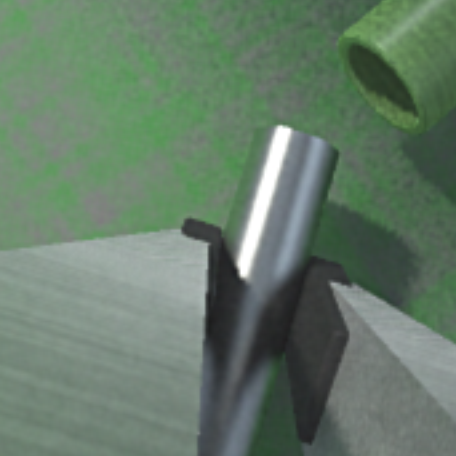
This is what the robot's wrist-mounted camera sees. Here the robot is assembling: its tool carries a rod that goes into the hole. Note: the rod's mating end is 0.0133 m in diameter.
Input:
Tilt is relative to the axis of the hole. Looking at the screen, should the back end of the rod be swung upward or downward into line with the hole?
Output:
upward
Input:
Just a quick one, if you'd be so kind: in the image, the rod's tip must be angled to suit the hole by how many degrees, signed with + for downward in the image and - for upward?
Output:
+32°
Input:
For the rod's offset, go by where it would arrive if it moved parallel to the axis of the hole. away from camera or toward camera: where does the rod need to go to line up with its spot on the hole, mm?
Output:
toward camera, 4.4 mm
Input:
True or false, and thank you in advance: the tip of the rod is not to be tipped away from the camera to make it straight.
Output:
True
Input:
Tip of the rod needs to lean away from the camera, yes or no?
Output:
No
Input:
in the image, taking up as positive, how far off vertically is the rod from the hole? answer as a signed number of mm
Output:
+1.5 mm
